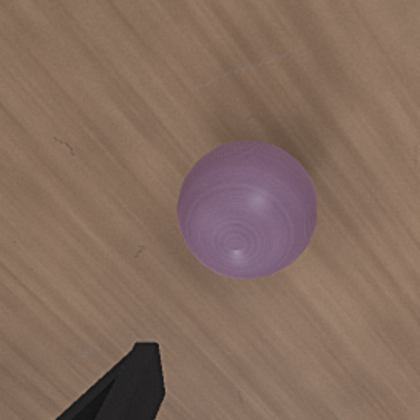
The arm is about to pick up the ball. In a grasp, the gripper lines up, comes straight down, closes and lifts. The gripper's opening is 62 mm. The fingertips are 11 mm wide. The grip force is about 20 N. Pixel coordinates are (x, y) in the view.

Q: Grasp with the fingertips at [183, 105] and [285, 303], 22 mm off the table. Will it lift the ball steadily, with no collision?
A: Yes
